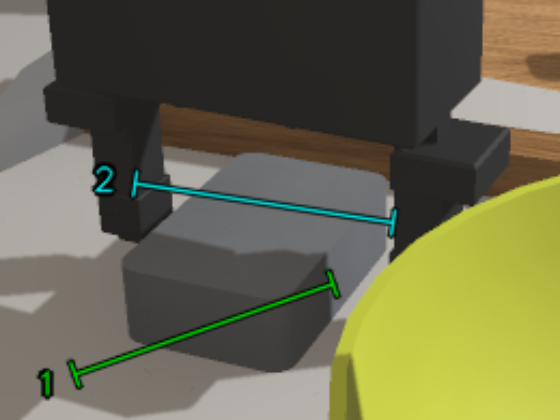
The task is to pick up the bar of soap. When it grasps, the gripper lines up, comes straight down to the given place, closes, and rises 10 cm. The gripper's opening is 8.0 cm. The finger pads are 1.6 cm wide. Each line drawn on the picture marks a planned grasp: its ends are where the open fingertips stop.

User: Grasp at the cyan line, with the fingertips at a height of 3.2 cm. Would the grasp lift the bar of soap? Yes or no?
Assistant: No
